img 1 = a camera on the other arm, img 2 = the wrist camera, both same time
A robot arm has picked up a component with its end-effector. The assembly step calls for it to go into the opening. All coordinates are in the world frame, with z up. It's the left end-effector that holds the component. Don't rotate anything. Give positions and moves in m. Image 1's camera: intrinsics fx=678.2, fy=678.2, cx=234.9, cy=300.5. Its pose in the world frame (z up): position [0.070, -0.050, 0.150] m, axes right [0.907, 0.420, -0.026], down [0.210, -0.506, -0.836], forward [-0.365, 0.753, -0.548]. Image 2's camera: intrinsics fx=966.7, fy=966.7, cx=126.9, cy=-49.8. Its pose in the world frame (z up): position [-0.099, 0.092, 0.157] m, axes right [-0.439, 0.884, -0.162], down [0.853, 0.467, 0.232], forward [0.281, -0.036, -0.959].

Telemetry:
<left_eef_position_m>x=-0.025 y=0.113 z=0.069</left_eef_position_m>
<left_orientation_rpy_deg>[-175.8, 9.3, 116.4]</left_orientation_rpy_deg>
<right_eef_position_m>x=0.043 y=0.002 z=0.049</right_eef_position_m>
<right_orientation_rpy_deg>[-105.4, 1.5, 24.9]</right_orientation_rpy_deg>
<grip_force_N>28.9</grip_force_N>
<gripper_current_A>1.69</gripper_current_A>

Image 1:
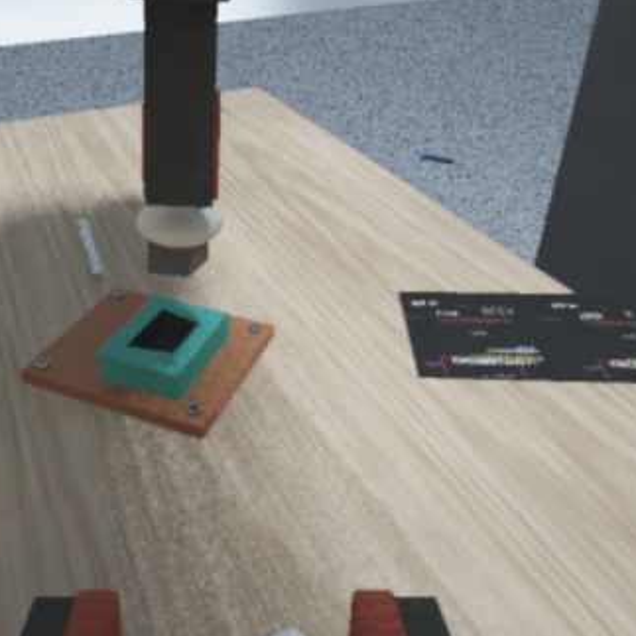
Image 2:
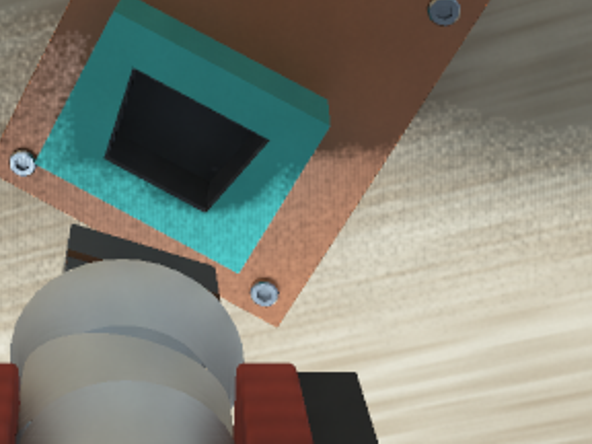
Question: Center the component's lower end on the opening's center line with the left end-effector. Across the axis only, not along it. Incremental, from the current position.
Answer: x=-0.008 y=0.000 z=0.000
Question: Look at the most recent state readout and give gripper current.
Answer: 1.69 A
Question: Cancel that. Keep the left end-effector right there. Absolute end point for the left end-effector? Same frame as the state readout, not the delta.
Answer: x=-0.025 y=0.113 z=0.069
